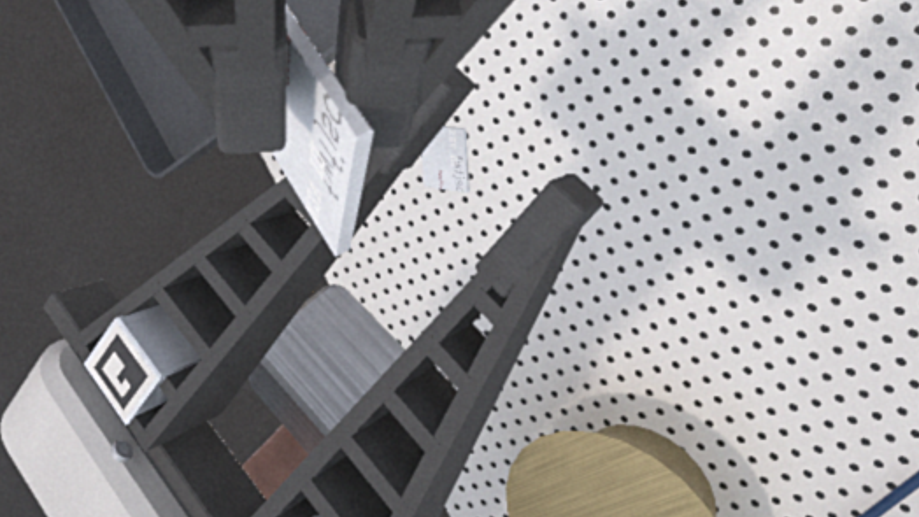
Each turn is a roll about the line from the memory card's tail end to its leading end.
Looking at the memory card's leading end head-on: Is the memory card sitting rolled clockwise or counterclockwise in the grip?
clockwise
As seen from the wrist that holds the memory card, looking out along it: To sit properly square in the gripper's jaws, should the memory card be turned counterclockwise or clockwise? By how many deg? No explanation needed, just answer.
clockwise, 26°
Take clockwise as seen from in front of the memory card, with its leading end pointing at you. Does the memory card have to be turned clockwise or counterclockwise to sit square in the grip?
counterclockwise
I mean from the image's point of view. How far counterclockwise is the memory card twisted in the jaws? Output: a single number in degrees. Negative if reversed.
+26
